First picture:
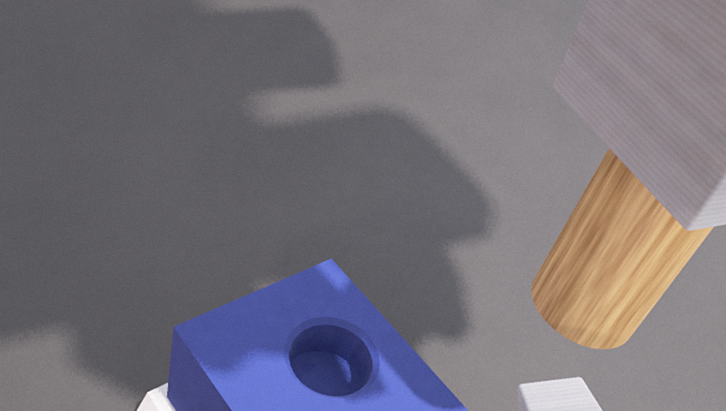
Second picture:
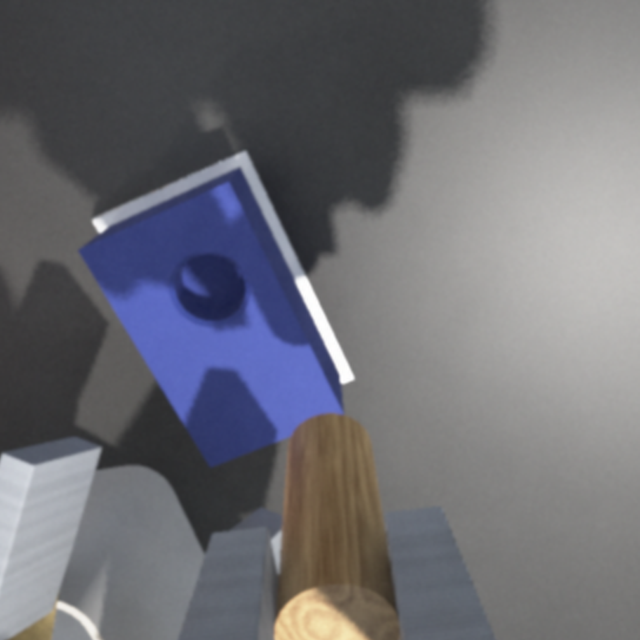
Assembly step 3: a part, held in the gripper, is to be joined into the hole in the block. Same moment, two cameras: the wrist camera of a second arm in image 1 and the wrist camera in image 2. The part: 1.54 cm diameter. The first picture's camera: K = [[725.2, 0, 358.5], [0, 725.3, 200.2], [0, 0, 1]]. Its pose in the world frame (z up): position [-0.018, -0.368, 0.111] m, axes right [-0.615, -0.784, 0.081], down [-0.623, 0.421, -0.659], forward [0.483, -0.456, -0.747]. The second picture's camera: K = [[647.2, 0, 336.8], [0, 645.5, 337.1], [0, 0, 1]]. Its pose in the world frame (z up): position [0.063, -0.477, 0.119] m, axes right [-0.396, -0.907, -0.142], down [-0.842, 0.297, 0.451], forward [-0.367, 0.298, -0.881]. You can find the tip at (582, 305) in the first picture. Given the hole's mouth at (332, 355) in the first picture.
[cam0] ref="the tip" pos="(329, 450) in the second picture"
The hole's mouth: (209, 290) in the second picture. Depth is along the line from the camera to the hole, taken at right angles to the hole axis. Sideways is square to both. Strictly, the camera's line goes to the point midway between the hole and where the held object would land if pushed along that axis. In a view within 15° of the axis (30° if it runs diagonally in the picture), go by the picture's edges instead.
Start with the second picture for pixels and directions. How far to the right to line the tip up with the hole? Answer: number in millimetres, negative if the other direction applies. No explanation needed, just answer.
-28.8
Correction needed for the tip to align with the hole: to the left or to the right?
left
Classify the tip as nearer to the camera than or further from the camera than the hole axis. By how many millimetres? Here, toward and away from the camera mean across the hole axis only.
further, 13.8 mm
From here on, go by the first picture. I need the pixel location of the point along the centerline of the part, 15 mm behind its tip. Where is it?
(630, 232)
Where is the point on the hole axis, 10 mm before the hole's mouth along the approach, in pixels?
(344, 321)
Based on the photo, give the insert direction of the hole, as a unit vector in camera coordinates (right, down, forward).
[-0.23, 0.73, 0.65]
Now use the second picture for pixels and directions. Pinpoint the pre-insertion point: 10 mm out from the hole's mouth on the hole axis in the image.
(202, 305)
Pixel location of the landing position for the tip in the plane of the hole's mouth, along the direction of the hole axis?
(326, 367)
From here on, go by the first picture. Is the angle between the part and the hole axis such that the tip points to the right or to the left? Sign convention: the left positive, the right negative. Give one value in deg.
0
